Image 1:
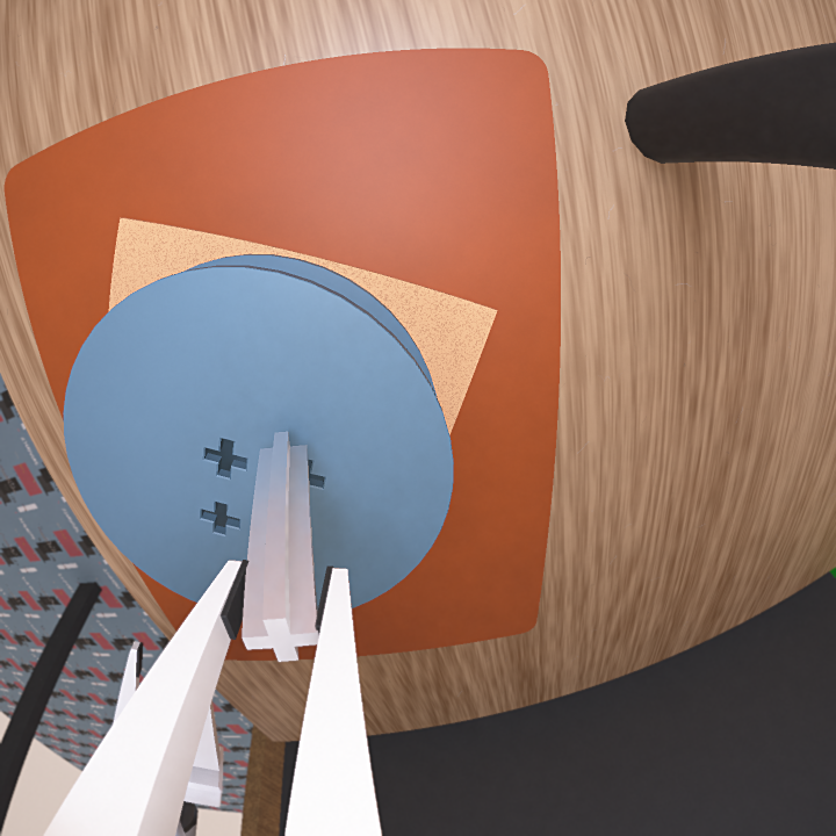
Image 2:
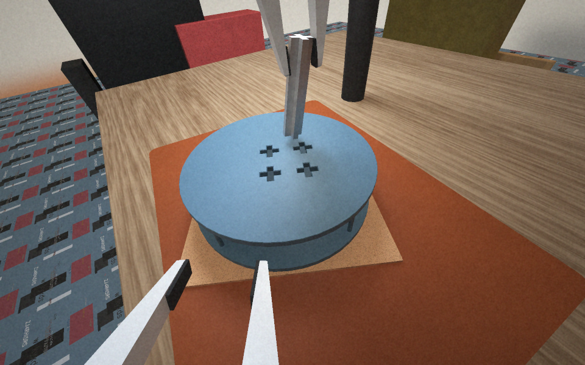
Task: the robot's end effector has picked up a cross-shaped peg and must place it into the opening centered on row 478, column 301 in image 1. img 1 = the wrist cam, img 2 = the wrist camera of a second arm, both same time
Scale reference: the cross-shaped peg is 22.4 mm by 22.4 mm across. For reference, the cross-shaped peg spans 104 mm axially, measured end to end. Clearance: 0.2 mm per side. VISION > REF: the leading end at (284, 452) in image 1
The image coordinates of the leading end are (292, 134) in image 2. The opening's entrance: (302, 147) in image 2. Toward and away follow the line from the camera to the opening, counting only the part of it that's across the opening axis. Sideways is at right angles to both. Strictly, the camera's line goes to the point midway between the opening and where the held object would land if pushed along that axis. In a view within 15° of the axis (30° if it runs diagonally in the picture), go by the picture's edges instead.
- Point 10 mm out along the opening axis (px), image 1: (299, 489)
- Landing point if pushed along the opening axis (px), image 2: (292, 140)
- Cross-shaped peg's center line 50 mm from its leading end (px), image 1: (281, 522)
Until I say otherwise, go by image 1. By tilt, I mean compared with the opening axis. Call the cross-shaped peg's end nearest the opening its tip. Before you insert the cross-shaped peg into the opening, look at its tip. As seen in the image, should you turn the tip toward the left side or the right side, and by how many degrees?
The right side, 8 degrees
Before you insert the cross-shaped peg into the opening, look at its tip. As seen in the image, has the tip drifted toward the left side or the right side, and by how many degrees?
The left side, 8 degrees
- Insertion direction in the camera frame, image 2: [0.06, 0.71, 0.71]
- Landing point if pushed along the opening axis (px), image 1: (287, 443)
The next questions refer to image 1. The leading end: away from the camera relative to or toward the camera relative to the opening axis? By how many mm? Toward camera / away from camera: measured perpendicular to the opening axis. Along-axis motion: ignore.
Toward, 18 mm
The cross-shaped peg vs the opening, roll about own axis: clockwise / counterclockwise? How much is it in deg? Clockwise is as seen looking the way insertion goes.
Counterclockwise, 16°
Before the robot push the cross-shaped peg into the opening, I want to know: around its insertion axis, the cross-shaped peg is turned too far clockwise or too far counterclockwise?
Too far counterclockwise
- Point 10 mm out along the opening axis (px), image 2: (302, 140)
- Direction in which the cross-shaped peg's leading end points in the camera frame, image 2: [-0.08, 0.72, 0.69]
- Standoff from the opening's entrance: 9 mm
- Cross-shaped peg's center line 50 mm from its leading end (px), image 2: (295, 94)
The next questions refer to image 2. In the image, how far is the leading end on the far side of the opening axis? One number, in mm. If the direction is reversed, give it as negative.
17
